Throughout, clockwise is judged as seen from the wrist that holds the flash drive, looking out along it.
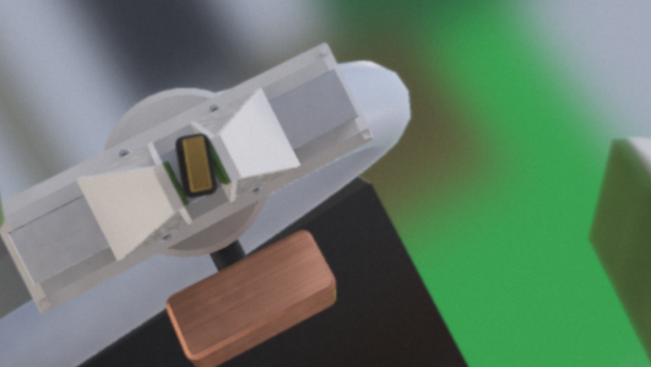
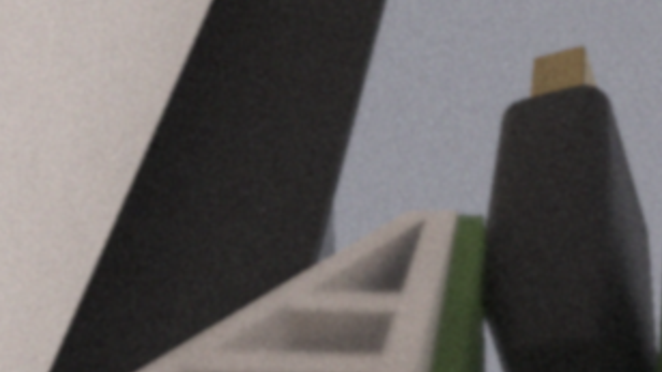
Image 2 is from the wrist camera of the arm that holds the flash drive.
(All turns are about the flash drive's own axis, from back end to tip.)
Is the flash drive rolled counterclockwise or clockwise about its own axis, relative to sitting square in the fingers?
counterclockwise
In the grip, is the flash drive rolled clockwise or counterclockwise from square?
counterclockwise
